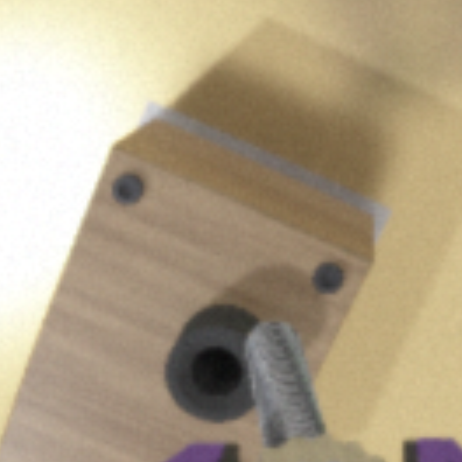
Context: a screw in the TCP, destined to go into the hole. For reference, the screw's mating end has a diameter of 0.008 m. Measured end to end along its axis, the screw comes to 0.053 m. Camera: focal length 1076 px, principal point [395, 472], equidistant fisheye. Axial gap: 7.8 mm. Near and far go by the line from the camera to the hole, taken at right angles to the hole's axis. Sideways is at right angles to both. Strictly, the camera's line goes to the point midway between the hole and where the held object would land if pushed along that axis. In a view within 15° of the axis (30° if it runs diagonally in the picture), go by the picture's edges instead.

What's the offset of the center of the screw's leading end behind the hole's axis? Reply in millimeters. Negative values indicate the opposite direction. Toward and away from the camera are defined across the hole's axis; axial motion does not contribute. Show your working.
Tip at [273, 344], hole at [215, 375]
Gap along the axis ≈ 7.8 mm
Pushed straight in, it lands at [277, 328]
Its miss has a component of 65.0 px toward the viewer
Scale that way ≈ 6.2 px/mm
Offset = 65.0 / 6.2 = 10.5 mm
So: -10.5
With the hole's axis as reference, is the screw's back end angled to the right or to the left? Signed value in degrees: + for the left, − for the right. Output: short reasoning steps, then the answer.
Tip at [273, 344]
30 mm back along its center line: [295, 441]
If it were straight, that would be at [251, 426]
The difference has a component of 47.4 px to the right
At about 8.46 px/mm, that's 47.4 / 8.46 = 5.6 mm
Its back end leans asin(5.6 / 30) = 11° that way, so its tip points to the left
So: -11
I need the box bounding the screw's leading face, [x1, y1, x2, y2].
[246, 319, 299, 369]
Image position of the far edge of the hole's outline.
[207, 399]
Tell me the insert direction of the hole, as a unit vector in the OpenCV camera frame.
[-0.02, -0.43, 0.90]
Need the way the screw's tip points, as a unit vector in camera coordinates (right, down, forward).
[-0.19, -0.49, 0.85]
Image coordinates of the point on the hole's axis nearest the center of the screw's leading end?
[207, 394]
